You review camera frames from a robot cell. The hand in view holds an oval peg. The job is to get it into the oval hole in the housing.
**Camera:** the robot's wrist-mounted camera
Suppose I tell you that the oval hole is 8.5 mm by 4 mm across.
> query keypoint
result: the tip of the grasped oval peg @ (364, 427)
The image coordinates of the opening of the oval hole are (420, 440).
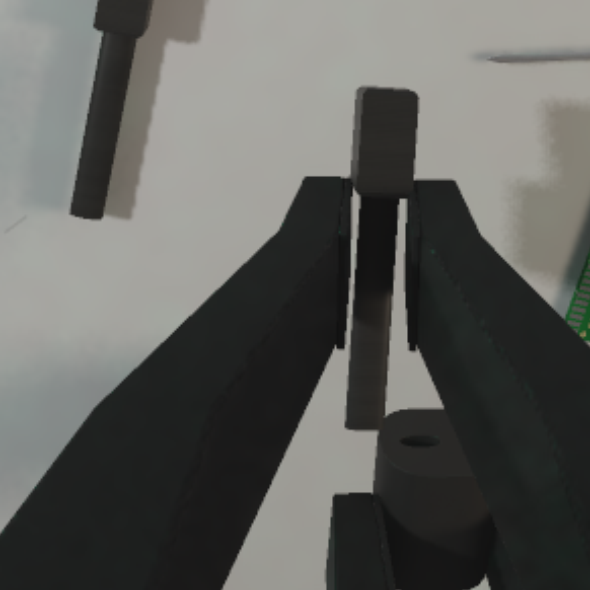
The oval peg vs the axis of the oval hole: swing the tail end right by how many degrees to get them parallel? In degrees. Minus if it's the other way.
+1
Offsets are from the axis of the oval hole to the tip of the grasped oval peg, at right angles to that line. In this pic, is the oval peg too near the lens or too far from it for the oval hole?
Too near
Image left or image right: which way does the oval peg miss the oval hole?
Image left
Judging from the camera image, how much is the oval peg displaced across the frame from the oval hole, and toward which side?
11 mm toward the left
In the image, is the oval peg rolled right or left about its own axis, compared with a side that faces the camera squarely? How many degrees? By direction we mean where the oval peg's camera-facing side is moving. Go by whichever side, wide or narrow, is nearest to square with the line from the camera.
Right, 9 degrees
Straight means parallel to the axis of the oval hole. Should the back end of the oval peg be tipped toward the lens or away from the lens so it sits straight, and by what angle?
Toward the lens, 11°
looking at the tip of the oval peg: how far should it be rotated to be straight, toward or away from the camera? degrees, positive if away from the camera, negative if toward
+11°
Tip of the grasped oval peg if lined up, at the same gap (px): (425, 390)
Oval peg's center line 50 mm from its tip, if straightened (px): (385, 177)
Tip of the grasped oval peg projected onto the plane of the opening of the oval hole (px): (359, 481)
